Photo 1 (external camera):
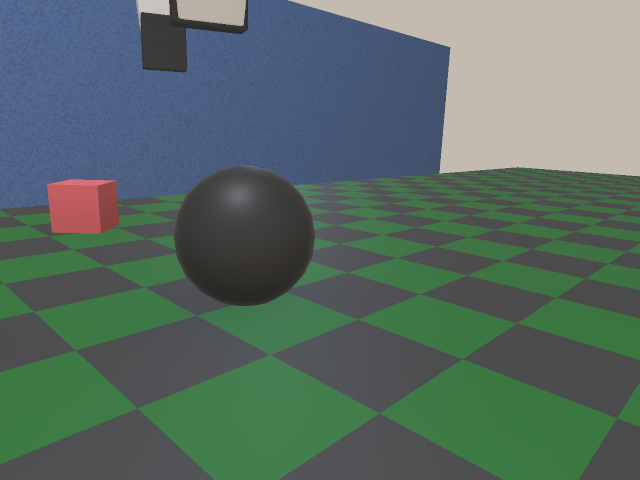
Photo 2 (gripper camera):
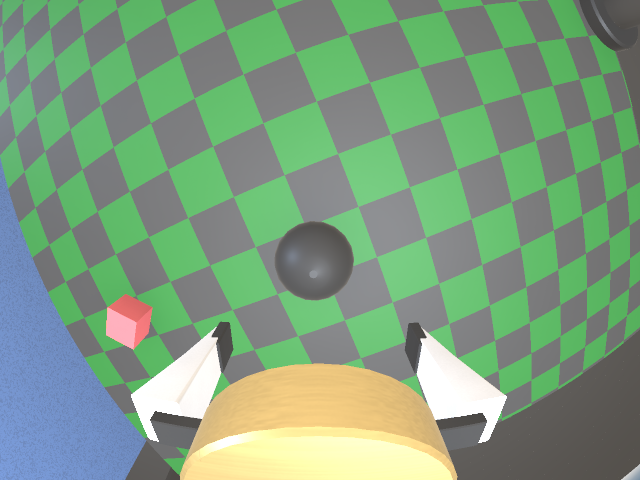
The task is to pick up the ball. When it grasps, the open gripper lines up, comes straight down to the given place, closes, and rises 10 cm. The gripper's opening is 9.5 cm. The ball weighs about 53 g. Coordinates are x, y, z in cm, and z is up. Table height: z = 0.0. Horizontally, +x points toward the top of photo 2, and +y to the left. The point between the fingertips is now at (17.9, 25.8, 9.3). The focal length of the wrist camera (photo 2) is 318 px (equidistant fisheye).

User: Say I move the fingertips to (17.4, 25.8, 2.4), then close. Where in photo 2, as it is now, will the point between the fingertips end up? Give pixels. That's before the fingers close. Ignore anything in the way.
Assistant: (319, 295)

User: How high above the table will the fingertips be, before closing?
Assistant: 2.4 cm

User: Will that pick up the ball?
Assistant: No.

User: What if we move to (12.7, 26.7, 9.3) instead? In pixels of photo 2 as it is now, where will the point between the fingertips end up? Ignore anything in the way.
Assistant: (304, 408)

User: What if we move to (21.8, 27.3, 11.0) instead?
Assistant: (285, 281)
